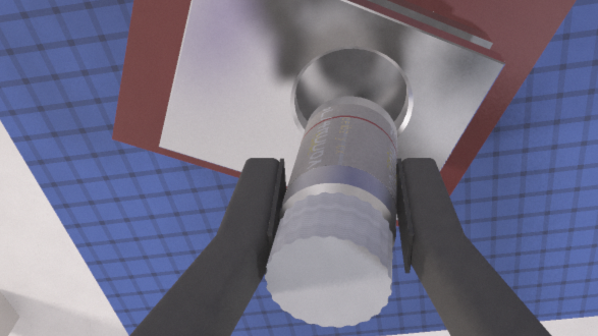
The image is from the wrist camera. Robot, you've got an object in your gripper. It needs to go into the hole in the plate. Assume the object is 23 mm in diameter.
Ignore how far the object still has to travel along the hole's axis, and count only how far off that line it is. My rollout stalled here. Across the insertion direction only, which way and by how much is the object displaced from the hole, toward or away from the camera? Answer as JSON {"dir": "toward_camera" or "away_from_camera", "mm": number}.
{"dir": "away_from_camera", "mm": 3.7}
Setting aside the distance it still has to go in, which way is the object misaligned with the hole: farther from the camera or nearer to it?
Farther
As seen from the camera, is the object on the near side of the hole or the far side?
far
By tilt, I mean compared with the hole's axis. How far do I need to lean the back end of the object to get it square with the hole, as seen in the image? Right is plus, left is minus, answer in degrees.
5°
